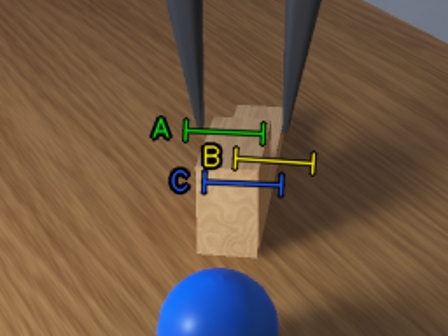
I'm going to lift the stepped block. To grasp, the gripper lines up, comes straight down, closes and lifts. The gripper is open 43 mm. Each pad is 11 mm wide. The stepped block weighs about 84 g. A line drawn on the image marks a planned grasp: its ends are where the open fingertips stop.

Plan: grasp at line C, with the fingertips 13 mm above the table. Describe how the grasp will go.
It's held firmly, and lifts cleanly.
